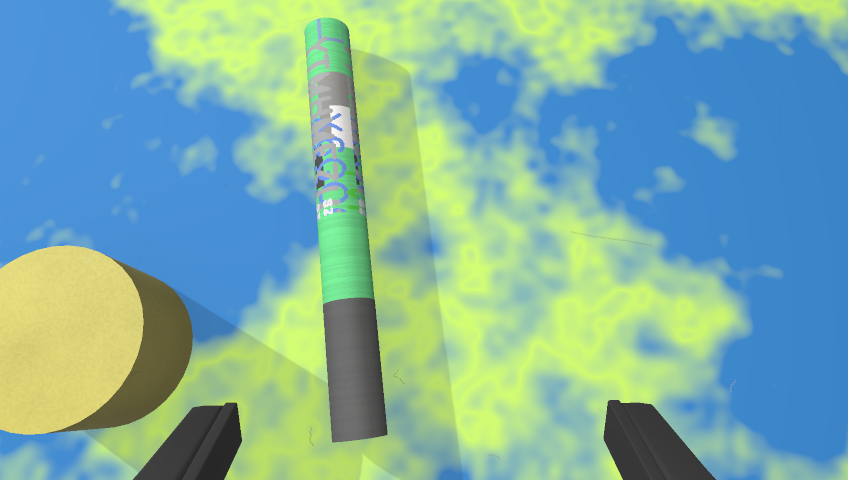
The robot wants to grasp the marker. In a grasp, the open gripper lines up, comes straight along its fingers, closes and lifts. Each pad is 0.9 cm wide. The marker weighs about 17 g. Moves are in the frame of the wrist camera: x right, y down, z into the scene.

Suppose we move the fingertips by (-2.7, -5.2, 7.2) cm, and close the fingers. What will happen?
It's held firmly, and lifts cleanly.

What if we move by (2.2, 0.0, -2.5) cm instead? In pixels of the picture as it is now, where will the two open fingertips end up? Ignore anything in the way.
(329, 478) and (807, 474)
